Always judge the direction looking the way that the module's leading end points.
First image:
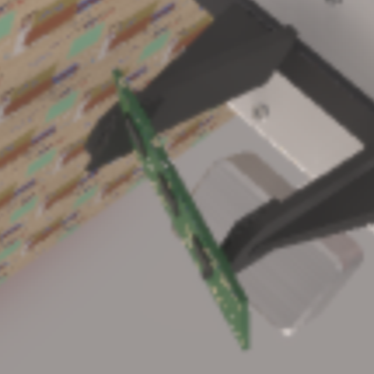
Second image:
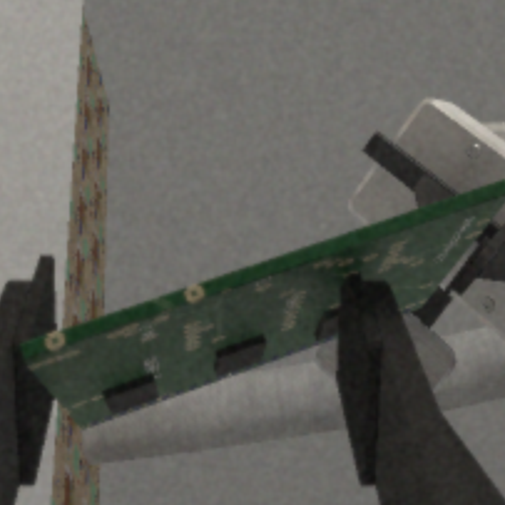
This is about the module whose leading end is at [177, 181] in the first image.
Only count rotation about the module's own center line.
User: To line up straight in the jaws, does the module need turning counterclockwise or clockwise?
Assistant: clockwise
